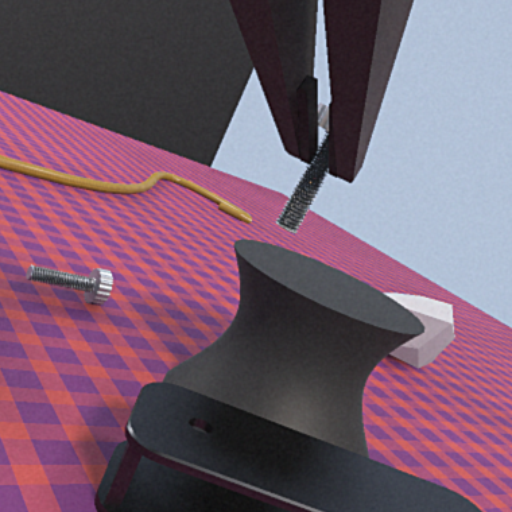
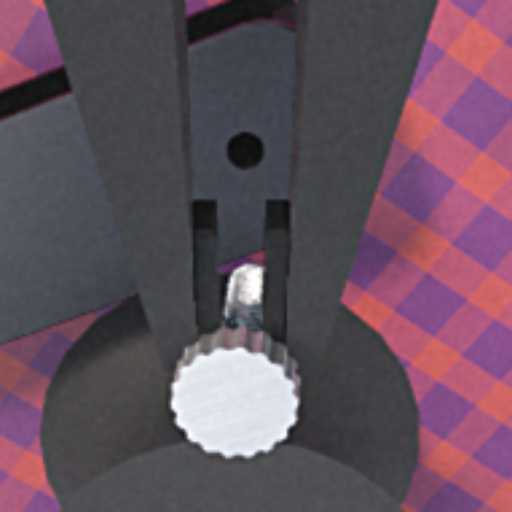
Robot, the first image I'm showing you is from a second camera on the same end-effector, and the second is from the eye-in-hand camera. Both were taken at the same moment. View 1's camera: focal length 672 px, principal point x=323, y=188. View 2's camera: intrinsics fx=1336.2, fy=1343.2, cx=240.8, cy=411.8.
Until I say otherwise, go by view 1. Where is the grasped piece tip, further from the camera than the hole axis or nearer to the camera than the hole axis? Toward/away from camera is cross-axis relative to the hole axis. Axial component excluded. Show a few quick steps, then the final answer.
View 1: leading end at x=285, y=227, hole at x=200, y=425
View 2: leading end at x=252, y=284, hole at x=245, y=150
Let g be the gap along the axis, d the offset away from view 1's camera, and s the offset to the right in view 1
s ≈ -0.7 mm
In view 1 it looks 40.1 mm out along the axis: 0.91 g + 0.42 d = 40.1
In view 2 it looks 14.3 mm out along the axis: 0.35 g + 0.91 d + 0.21 s = 14.3
Solving: g = 44.7 mm, d = -1.3 mm
Final answer: nearer
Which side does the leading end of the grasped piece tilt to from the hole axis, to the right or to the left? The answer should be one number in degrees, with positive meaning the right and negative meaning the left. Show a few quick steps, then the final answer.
Leading end at x=285, y=227
10 mm back along its center line: x=309, y=184
If it were straight, that would be at x=305, y=182
The difference has a component of 4.0 px to the right
At about 5.01 px/mm, that's 4.0 / 5.01 = 0.8 mm
Its rear end leans asin(0.8 / 10) = 5° that way, so its leading end points to the left
Final answer: -5
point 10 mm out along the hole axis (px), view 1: x=220, y=382
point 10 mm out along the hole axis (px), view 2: x=246, y=178
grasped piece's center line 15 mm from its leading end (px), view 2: x=242, y=350
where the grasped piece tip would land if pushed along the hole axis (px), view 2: x=246, y=138
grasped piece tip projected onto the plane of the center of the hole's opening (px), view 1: x=196, y=427
